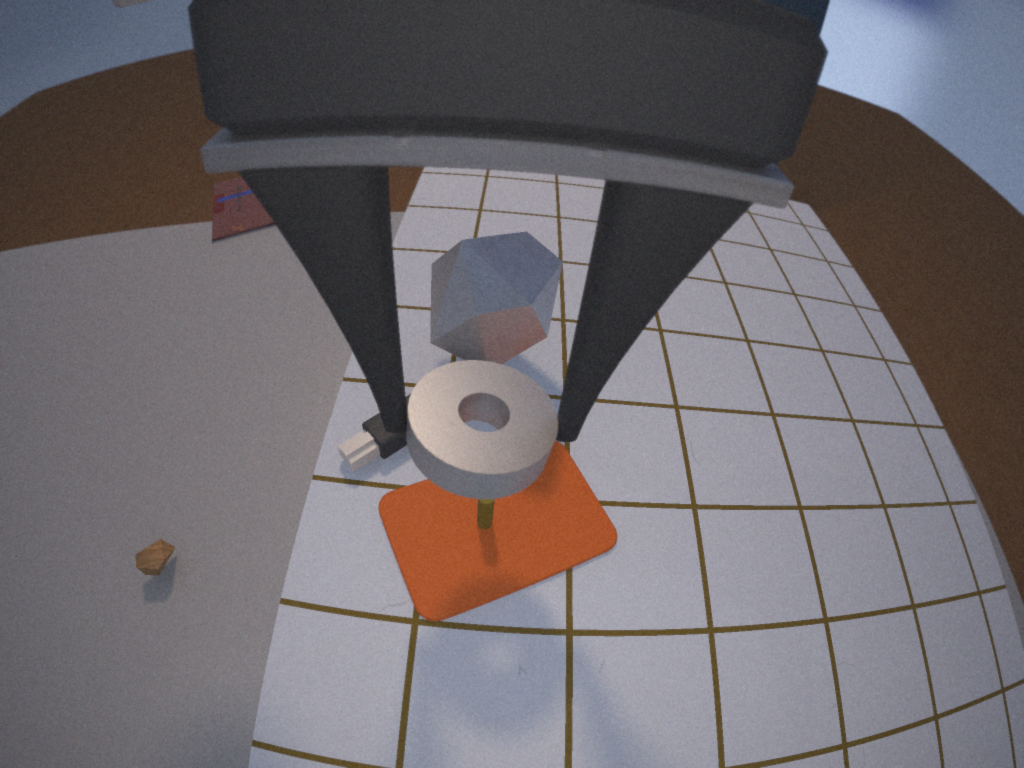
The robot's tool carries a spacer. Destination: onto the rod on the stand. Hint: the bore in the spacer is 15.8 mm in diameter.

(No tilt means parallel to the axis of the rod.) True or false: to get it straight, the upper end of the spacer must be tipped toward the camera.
True
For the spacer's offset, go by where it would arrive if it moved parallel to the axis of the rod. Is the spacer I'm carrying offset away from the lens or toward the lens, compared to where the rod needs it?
It's offset toward the lens.
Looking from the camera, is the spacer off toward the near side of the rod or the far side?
Near side
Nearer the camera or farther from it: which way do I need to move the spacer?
Farther from it.
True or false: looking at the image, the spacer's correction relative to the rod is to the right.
True
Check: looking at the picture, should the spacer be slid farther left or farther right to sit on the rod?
Farther right
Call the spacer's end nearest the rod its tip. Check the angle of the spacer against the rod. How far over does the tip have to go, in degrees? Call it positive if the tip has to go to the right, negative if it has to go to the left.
+6°
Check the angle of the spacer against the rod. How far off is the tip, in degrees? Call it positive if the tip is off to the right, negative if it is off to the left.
-6°
